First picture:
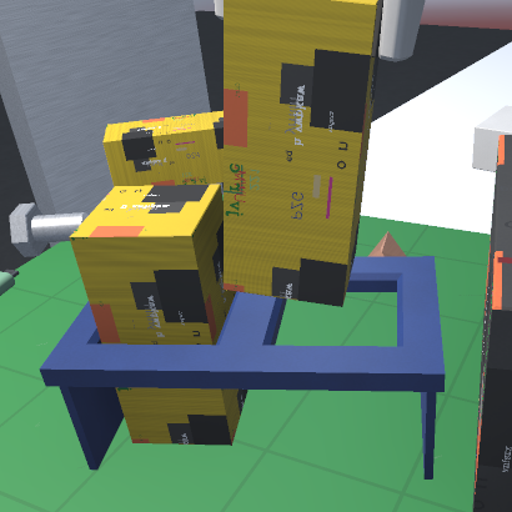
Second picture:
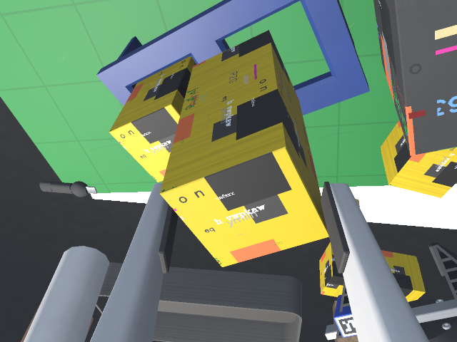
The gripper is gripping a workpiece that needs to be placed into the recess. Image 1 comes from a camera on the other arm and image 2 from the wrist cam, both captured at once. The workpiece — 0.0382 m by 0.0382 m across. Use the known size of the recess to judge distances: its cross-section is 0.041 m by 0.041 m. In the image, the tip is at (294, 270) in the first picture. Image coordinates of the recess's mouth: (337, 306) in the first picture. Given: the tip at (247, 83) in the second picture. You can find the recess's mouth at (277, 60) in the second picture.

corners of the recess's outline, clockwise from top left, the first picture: (287, 276), (397, 275), (396, 342), (269, 341)
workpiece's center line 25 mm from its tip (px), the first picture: (298, 201)
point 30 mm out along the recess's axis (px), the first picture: (332, 228)
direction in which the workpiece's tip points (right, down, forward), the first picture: [-0.08, 0.85, 0.52]
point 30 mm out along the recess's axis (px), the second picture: (274, 94)
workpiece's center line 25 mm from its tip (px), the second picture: (248, 110)
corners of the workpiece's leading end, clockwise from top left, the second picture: (193, 66), (268, 29), (299, 100), (230, 128)
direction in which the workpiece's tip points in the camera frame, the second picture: [0.02, -0.64, 0.77]
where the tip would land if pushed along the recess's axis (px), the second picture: (250, 69)
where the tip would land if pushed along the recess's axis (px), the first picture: (297, 303)
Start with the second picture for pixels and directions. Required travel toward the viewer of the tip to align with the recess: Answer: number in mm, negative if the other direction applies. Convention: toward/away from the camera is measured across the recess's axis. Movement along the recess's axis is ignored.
7
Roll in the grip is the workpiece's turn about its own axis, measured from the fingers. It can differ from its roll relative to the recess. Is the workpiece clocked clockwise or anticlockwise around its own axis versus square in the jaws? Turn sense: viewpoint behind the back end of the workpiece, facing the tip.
anticlockwise
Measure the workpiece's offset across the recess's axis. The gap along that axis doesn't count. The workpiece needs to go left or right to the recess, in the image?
Right
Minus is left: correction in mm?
13 mm
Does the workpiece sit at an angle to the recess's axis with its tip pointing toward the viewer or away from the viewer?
away
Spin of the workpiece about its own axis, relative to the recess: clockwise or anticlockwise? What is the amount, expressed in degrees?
clockwise, 3°
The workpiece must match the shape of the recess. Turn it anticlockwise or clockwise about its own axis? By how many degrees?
anticlockwise, 3°
